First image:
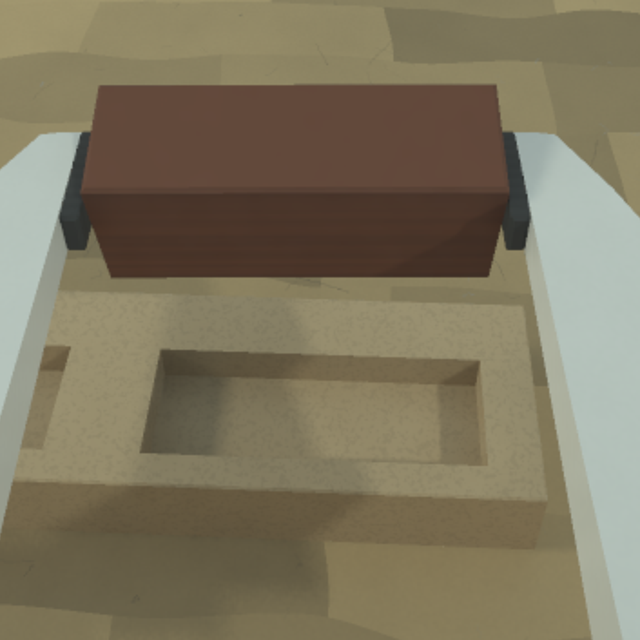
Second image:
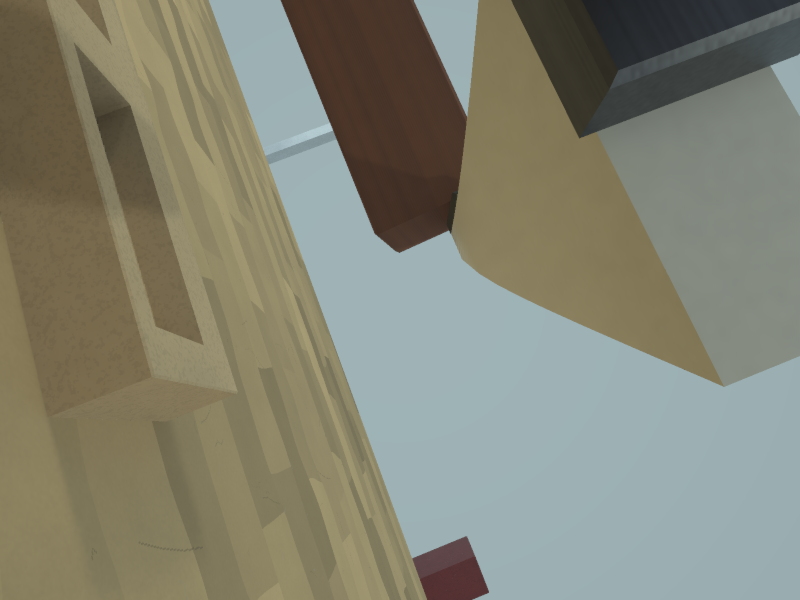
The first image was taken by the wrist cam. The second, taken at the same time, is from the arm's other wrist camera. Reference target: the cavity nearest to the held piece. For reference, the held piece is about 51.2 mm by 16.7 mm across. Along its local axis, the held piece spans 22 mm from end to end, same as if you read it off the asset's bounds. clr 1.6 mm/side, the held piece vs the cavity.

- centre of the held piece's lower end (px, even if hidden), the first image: [300, 226]
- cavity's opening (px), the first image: [316, 404]
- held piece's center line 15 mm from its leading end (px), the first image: [297, 166]
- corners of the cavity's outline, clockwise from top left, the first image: [160, 349], [479, 360], [488, 466], [139, 453]
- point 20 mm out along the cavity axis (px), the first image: [315, 328]
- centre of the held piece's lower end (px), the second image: [338, 125]
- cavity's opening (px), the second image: [140, 198]
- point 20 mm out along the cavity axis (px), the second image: [245, 159]
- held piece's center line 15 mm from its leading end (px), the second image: [409, 90]
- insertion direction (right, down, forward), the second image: [-0.93, 0.36, -0.05]
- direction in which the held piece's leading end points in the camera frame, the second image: [-0.90, 0.40, 0.16]
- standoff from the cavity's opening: 38.3 mm
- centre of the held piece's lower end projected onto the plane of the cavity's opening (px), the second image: [147, 196]
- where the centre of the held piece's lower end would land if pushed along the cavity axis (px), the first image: [305, 386]

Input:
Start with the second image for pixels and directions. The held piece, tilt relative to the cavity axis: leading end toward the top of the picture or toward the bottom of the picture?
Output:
down

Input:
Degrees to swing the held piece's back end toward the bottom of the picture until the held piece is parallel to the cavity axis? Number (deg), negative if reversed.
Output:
6

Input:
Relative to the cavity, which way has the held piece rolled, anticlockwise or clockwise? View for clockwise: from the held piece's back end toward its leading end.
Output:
anticlockwise

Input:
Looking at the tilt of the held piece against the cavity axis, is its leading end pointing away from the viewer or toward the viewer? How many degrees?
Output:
10° away

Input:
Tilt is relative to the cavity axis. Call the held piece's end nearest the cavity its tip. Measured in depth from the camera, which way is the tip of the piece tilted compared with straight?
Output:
Away from the camera

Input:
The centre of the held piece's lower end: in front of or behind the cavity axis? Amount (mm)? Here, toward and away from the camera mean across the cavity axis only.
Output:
4.1 mm behind

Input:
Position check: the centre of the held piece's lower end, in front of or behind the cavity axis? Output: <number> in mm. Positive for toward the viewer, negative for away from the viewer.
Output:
-4.1

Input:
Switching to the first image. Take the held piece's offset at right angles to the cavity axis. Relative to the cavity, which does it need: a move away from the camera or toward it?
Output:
toward
